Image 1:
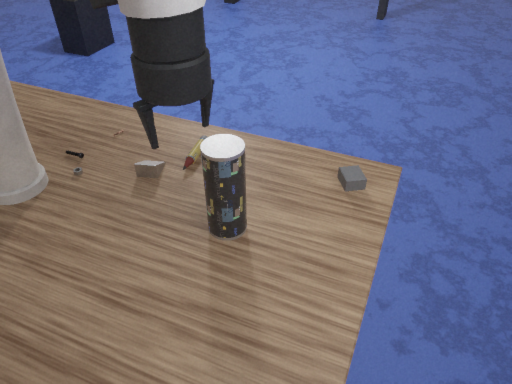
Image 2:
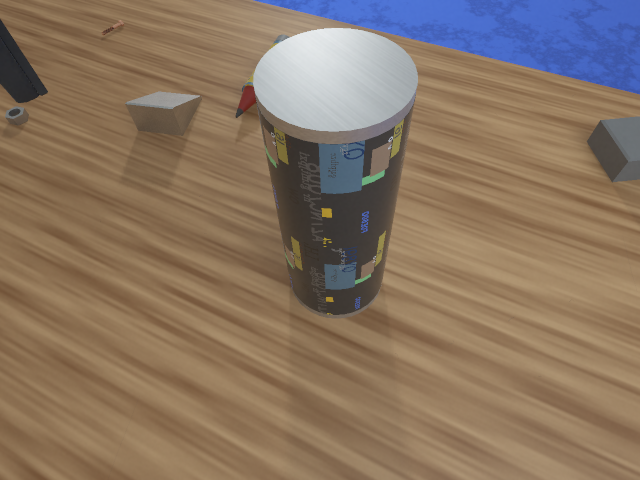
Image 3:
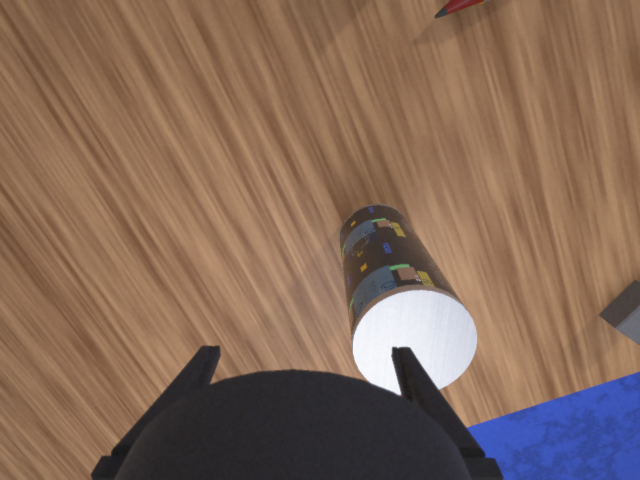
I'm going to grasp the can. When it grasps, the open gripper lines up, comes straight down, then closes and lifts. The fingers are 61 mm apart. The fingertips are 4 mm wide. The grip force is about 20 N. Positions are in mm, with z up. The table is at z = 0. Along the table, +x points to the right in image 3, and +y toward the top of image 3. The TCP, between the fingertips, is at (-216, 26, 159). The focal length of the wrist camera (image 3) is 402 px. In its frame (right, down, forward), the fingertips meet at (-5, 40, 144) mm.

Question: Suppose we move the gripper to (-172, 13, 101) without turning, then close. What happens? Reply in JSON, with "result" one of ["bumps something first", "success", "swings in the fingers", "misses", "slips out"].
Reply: {"result": "success"}

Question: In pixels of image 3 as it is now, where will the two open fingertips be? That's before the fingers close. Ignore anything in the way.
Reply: (337, 302) and (459, 303)

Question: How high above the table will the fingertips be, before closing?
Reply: 101 mm
